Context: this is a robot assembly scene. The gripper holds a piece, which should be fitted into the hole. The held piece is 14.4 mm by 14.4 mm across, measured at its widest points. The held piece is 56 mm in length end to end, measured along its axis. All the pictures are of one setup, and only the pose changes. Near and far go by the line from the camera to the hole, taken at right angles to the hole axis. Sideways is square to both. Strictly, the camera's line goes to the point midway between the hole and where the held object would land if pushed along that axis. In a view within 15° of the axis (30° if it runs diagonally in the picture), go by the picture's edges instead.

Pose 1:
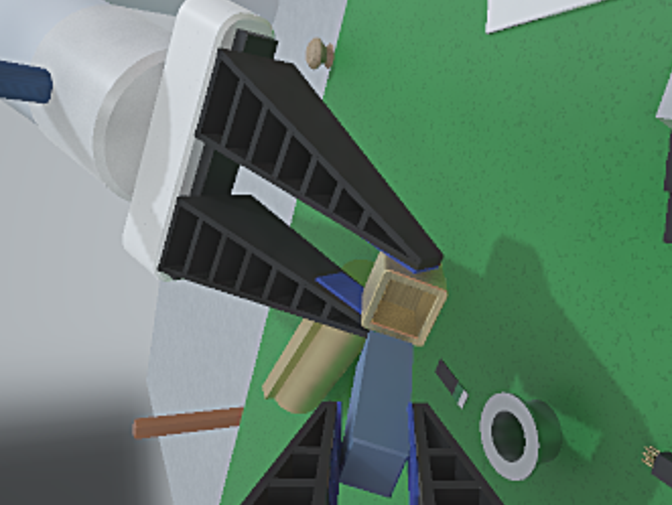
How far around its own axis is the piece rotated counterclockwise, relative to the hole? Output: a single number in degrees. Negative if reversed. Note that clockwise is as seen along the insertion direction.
4

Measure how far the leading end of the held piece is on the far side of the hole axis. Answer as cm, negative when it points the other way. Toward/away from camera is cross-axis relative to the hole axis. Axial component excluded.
1.54

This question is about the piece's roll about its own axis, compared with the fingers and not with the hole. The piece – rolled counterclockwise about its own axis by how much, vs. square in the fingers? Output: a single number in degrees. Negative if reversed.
-17

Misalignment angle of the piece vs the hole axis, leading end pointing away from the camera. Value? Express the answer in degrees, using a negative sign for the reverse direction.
1

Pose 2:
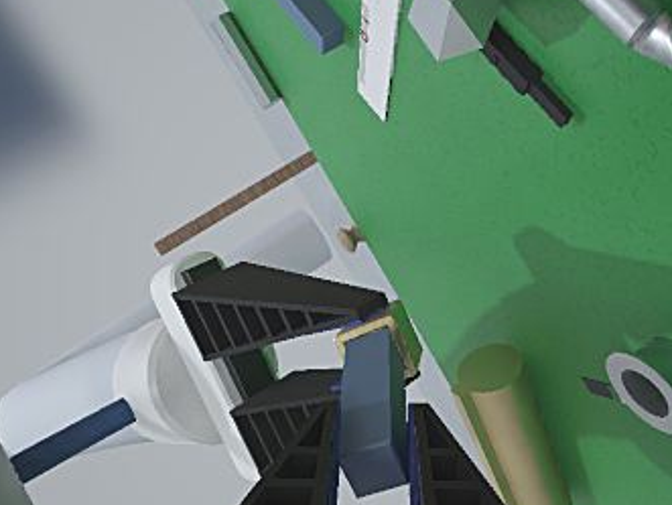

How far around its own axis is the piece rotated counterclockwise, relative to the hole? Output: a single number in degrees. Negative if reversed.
-4

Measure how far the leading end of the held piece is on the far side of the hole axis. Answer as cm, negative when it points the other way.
-0.19

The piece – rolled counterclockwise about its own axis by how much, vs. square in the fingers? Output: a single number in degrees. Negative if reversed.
21

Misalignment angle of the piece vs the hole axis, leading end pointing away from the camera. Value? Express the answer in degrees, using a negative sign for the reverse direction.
-9

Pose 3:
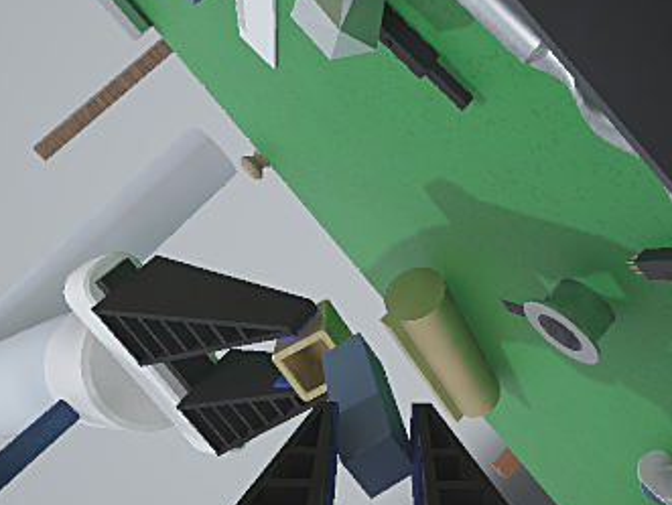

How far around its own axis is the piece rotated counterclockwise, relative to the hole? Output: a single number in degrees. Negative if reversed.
1

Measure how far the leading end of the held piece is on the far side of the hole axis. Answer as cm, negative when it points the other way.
-0.94

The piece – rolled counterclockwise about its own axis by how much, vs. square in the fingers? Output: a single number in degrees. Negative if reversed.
32

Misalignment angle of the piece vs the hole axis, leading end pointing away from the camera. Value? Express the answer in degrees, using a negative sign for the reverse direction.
4

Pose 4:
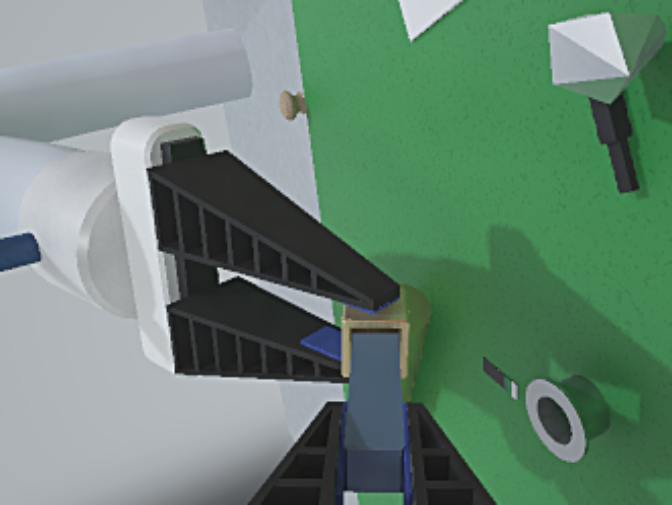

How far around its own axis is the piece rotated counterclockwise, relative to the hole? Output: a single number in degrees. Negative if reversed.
0

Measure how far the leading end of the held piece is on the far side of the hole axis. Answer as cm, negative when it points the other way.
0.00

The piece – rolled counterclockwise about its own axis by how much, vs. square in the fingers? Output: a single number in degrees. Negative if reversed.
0

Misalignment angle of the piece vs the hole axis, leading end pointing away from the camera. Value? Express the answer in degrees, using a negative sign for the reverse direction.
0

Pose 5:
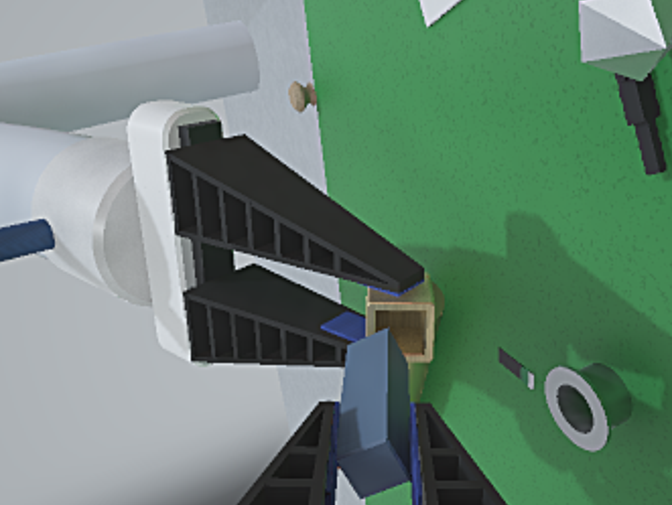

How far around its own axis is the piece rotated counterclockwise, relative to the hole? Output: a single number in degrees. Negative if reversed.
28

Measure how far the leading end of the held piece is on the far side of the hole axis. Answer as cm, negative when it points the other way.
0.68

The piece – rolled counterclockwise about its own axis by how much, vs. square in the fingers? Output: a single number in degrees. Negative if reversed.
28

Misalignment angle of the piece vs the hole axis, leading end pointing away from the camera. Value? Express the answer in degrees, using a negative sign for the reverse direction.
1
